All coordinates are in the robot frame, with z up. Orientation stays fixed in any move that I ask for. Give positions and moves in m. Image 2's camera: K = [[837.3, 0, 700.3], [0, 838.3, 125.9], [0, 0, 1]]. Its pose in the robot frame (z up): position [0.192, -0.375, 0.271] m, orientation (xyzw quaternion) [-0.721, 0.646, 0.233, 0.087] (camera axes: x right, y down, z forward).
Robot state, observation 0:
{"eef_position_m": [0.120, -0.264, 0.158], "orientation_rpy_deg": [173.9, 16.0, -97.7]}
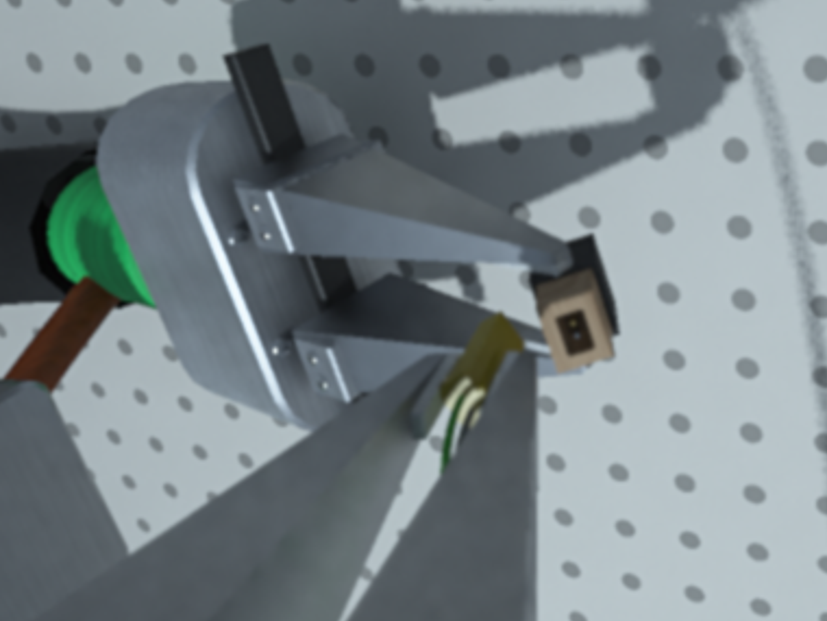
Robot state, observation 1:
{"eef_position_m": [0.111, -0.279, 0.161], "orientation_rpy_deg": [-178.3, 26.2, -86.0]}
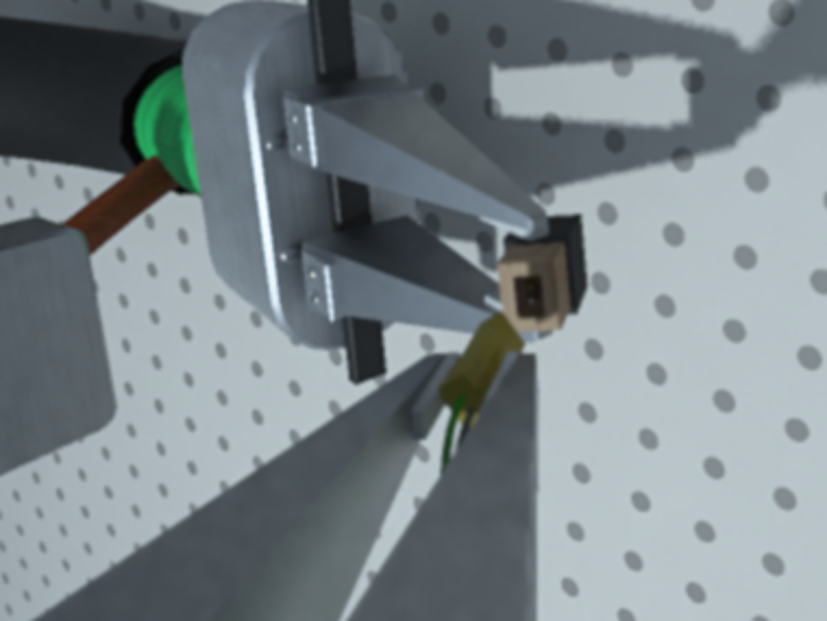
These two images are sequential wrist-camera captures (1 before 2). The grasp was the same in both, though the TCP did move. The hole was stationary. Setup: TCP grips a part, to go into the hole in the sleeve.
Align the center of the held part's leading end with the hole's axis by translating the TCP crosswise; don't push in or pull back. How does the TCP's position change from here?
[0.004, -0.003, -0.002]

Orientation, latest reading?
[-178.3, 26.2, -86.0]
